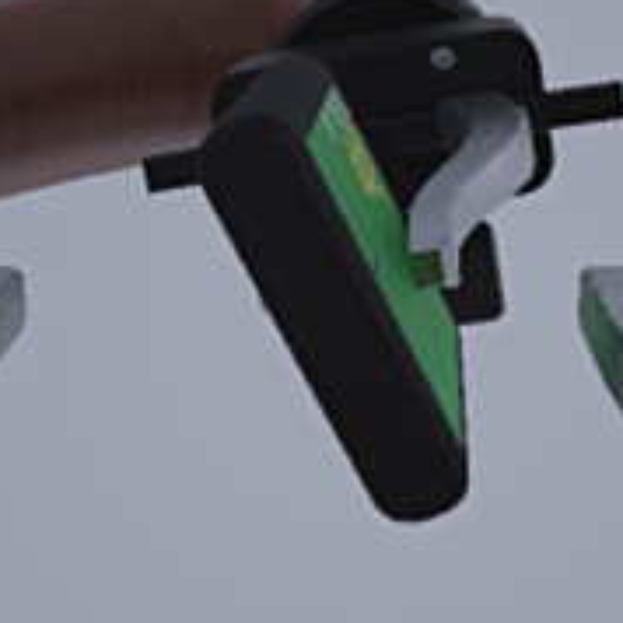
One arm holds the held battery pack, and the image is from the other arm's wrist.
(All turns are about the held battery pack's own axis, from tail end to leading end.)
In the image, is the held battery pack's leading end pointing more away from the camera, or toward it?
toward

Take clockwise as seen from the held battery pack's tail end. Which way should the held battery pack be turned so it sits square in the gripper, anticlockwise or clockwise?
anticlockwise

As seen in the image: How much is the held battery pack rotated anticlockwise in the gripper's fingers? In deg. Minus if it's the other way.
16

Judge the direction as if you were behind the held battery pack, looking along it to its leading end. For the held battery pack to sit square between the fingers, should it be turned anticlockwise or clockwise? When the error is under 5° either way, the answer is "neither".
anticlockwise

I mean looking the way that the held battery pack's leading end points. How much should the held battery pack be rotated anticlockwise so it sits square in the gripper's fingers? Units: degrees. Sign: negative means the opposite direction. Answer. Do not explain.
16
